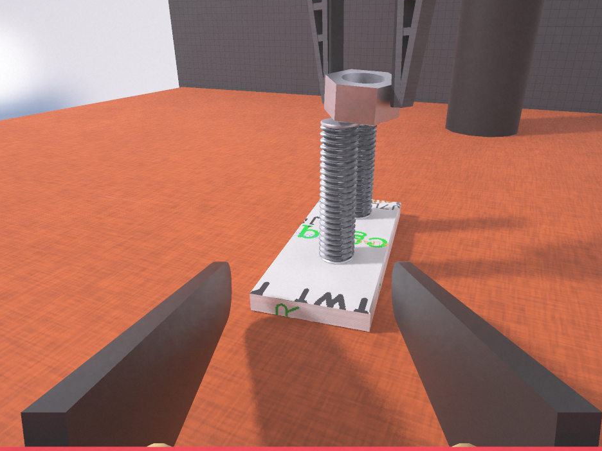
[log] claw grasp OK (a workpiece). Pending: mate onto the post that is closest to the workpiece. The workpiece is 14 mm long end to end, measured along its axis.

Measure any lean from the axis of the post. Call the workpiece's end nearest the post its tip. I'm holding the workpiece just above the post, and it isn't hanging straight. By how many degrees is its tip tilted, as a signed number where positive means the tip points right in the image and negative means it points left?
-2°
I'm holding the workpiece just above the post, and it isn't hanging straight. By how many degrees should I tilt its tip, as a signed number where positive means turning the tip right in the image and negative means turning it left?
2°
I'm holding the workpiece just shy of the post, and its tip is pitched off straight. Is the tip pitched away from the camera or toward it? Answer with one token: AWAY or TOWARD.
AWAY
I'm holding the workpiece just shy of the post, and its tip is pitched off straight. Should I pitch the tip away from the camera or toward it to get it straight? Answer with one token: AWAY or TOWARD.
TOWARD
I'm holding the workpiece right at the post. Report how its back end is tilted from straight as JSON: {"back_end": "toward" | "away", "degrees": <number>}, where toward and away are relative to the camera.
{"back_end": "toward", "degrees": 7}
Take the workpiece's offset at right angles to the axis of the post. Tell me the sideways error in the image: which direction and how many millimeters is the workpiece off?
Right, 8 mm
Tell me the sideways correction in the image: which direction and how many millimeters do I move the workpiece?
Left, 8 mm
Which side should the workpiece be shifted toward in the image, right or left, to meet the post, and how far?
Left, 8 mm
